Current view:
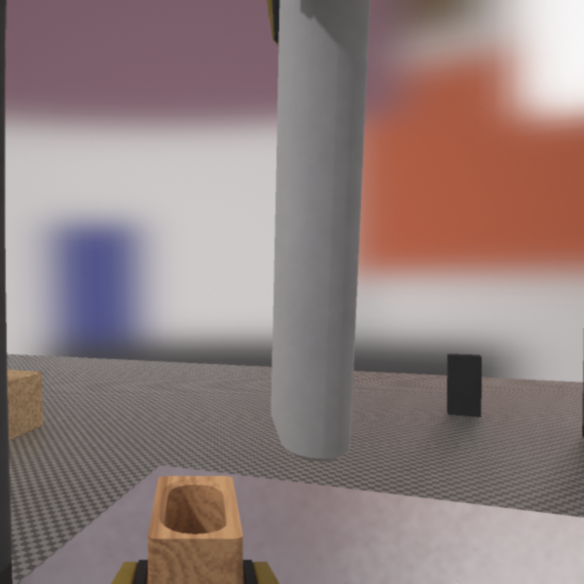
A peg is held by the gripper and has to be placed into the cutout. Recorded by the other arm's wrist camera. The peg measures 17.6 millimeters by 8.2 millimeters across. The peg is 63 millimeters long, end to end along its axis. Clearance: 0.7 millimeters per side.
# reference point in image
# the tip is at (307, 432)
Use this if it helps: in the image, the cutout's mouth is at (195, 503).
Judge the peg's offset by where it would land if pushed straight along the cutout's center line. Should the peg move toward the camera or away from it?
away
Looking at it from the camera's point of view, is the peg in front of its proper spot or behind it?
front
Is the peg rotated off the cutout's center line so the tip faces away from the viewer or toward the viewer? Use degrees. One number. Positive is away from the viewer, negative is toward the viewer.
6
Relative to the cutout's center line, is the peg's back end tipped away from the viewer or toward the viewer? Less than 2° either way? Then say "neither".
toward
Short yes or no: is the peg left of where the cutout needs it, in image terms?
No
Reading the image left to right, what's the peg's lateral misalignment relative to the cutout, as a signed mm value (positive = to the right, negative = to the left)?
+16 mm
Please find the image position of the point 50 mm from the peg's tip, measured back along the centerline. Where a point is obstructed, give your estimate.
(320, 27)
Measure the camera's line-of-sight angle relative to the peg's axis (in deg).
67°
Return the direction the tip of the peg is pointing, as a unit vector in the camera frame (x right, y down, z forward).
[0.00, 0.99, 0.15]
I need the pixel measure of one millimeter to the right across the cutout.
6.1
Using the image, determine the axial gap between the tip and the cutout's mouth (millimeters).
16 mm
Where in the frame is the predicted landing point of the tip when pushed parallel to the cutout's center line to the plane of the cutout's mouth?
(306, 555)
